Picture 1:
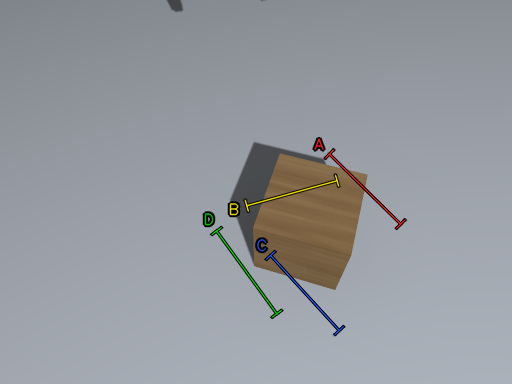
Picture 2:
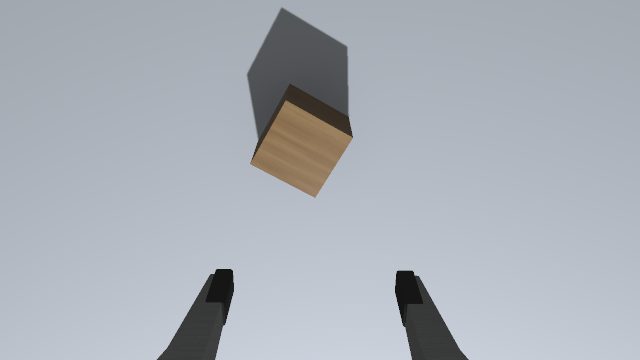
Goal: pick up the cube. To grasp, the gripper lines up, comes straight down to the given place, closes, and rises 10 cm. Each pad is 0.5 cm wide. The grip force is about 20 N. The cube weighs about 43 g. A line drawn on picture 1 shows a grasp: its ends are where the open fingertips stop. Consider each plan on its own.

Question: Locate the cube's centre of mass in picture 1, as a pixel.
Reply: [308, 222]

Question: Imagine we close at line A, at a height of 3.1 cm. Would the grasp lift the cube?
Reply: No.

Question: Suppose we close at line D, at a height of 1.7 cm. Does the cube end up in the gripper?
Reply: No
